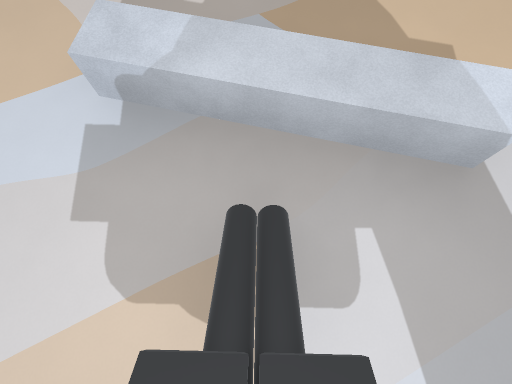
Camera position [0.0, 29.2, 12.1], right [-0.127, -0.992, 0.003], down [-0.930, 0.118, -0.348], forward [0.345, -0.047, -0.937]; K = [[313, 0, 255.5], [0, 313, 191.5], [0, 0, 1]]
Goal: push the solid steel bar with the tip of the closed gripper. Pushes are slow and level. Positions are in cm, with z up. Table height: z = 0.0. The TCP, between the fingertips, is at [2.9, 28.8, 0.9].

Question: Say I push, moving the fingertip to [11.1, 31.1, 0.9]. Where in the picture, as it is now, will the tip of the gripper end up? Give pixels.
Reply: [183, 55]

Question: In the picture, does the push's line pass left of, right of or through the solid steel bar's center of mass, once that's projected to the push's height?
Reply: Left of it

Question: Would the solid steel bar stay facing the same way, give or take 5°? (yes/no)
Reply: no
